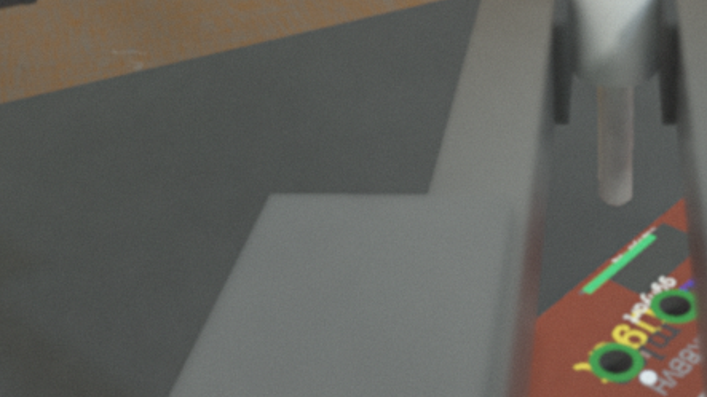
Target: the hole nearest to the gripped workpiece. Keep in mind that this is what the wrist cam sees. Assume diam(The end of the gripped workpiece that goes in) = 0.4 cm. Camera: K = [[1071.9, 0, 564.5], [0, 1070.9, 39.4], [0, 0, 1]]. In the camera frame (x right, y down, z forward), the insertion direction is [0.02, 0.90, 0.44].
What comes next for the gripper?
It's lined up and straight, so slide it straight in.
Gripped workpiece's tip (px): (615, 198)
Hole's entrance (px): (616, 361)
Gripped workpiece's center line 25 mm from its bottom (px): (615, 11)
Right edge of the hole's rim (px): (633, 362)
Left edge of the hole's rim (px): (598, 361)
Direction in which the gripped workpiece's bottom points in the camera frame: [0.02, 0.90, 0.44]
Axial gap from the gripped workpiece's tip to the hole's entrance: 25.9 mm
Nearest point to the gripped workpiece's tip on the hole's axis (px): (615, 198)
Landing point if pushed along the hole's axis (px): (615, 361)
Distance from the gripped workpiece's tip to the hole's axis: 0.0 mm
